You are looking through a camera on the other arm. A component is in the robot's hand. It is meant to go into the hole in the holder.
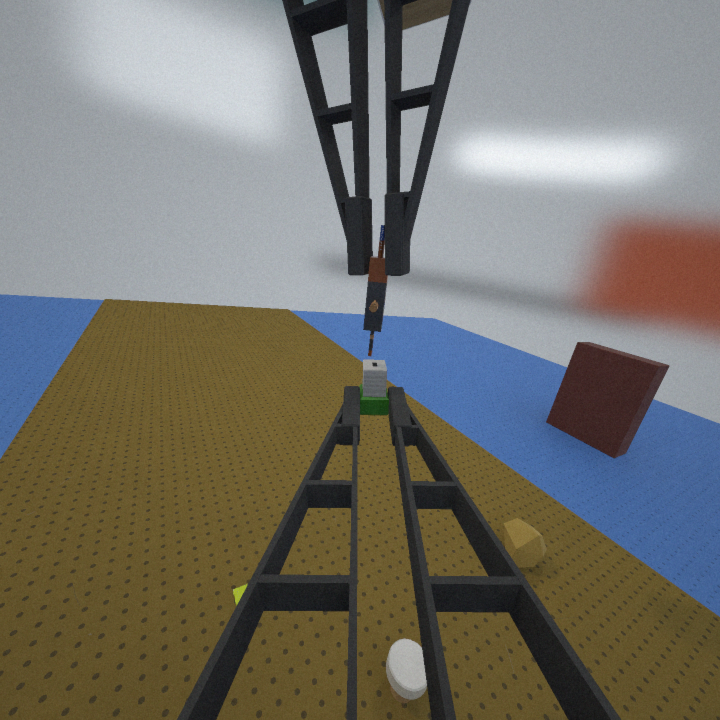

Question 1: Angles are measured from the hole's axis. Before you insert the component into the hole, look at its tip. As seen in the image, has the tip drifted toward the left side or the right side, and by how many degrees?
The left side, 3.9 degrees
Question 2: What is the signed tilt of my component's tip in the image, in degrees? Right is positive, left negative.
-3.9°
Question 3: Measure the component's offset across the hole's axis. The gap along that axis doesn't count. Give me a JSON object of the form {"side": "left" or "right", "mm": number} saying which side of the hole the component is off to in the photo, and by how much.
{"side": "left", "mm": 2}
